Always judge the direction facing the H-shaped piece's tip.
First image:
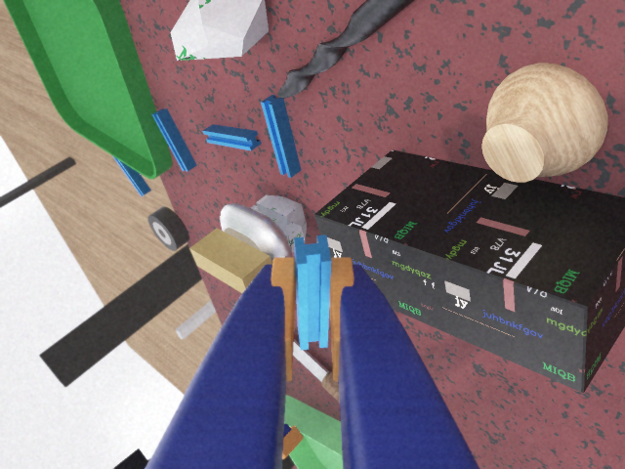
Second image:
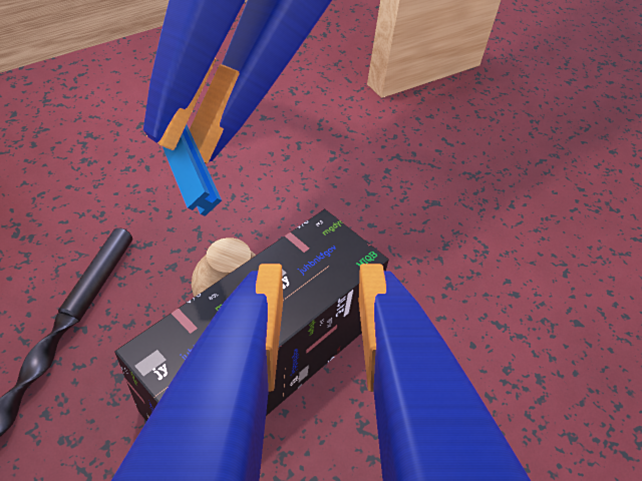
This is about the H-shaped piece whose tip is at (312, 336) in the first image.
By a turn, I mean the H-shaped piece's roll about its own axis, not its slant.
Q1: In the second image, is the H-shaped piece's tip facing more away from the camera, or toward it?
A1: toward
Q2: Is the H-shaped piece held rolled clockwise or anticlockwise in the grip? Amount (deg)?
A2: 7.1° clockwise
